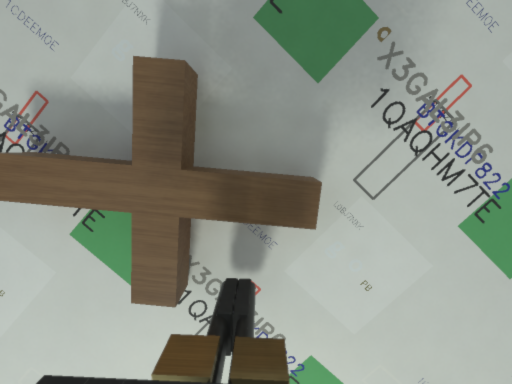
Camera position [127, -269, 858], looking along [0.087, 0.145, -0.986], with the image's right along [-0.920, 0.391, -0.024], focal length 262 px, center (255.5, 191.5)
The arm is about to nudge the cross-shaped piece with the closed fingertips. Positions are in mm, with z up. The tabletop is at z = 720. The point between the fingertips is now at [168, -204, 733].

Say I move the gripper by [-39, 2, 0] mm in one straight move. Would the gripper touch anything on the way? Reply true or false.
false

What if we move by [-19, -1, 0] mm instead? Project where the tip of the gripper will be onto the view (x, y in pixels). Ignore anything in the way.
[271, 282]

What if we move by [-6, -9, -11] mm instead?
[244, 266]
